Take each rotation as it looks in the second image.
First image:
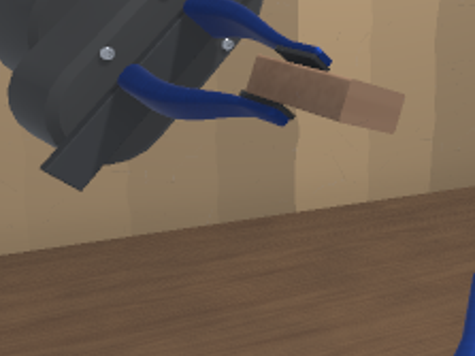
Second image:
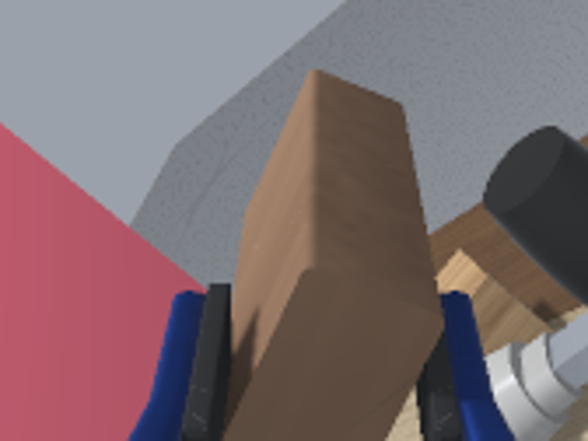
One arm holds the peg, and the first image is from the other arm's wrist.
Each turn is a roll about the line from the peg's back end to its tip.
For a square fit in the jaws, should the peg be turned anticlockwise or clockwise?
Anticlockwise

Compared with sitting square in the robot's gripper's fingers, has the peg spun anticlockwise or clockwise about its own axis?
Clockwise
